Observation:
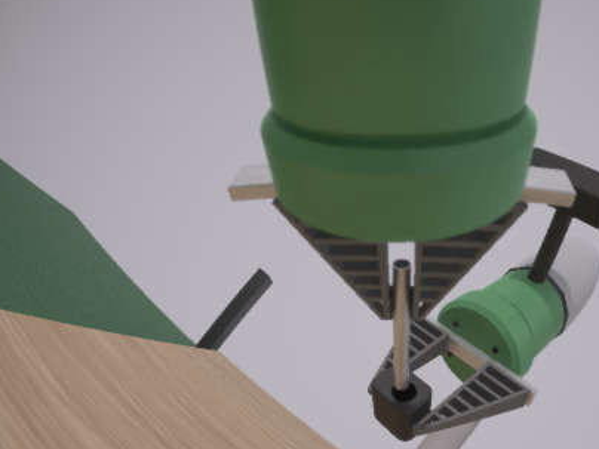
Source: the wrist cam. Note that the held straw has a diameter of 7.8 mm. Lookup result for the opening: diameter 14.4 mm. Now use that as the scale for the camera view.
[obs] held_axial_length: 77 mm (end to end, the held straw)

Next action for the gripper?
It's lined up and straight, so push it straight in.

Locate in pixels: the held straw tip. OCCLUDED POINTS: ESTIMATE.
[401, 384]

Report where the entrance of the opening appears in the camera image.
[404, 391]

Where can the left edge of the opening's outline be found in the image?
[391, 391]

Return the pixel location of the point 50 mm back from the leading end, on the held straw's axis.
[401, 314]

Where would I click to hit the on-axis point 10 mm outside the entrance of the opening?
[404, 380]

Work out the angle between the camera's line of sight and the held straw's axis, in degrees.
38°

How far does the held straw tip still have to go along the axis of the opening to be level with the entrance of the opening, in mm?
6 mm

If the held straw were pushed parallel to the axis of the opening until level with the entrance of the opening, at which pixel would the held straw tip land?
[401, 391]
